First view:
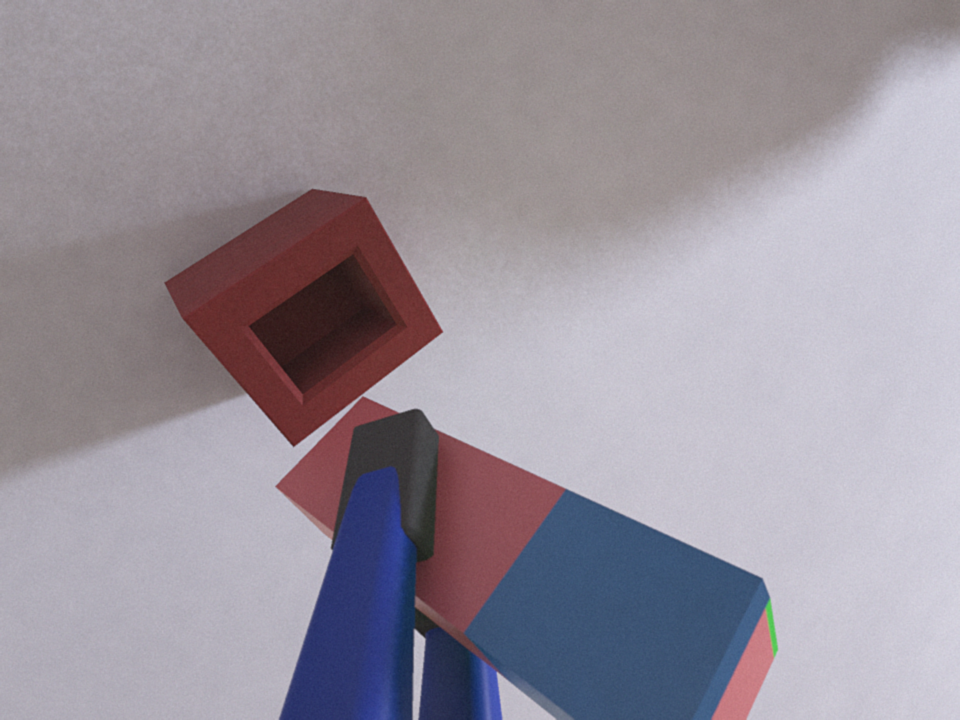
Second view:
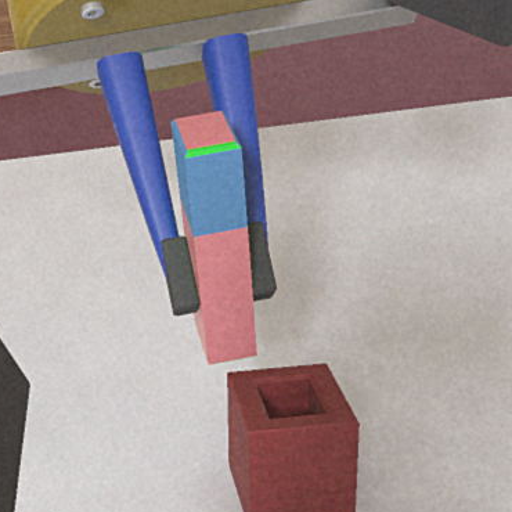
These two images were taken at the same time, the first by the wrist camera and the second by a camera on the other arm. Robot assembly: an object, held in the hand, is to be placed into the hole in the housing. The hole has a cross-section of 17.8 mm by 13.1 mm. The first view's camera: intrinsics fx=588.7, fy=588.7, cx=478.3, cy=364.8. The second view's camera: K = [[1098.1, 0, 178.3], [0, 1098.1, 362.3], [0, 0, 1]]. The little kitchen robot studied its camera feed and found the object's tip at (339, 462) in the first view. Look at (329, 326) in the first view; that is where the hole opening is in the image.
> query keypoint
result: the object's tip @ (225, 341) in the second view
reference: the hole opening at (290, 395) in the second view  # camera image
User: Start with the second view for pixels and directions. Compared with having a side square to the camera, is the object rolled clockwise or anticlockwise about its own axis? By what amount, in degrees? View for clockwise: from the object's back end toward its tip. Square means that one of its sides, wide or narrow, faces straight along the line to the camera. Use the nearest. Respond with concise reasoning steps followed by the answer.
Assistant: Across its tip, its midline runs from (205, 345) to (246, 337)
Square to the camera, that would run from (204, 343) to (246, 339)
So it's rolled about 8° anticlockwise
=> Anticlockwise, 8 deg

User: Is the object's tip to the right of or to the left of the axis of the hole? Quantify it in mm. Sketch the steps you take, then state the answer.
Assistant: Tip at (225, 341), hole at (290, 395)
Gap along the axis ≈ 9.9 mm
Pushed straight in, it lands at (226, 378)
Its miss has a component of 63.7 px to the left
Scale that way ≈ 4.25 px/mm
Offset = 63.7 / 4.25 = 15.0 mm
=> Left, 15.0 mm

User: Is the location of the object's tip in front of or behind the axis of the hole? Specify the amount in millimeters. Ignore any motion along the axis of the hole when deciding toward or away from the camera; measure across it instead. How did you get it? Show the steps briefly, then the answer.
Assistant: The second view: tip at (225, 341), hole at (290, 395)
The first view: tip at (339, 462), hole at (329, 326)
Let g be the gap along the axis, d the offset away from the second view's camera, and s the offset to the right in the second view
s ≈ -15.0 mm
In the second view it looks 12.4 mm out along the axis: 0.88 g + 0.48 d + 0.02 s = 12.4
In the first view it looks 14.3 mm across the axis (down is positive): 0.88 d - 0.47 s = 14.3
Solving: g = 9.9 mm, d = 8.2 mm
=> Behind, 8.2 mm

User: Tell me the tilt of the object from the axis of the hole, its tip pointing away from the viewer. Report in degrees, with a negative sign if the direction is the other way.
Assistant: 13

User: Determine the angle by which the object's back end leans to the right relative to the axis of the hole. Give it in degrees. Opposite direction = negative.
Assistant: -3

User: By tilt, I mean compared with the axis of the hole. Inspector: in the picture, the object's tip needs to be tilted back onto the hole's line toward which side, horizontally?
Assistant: Left

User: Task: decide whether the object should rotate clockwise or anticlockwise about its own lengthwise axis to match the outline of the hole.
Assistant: Clockwise

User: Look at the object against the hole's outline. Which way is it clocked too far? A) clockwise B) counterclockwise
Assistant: B

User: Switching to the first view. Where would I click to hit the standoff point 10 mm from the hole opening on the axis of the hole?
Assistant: (353, 344)

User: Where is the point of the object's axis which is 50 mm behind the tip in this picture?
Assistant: (671, 668)

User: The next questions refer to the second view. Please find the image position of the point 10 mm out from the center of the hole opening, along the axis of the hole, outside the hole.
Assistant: (290, 356)

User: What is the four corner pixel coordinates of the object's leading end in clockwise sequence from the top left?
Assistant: (199, 327), (239, 319), (253, 356), (211, 364)

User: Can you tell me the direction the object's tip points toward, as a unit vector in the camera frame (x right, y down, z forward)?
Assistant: [0.10, 0.76, 0.64]

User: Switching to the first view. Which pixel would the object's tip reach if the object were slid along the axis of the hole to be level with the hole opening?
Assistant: (318, 435)

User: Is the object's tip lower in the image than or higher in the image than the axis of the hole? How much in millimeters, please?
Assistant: Lower, 16.8 mm
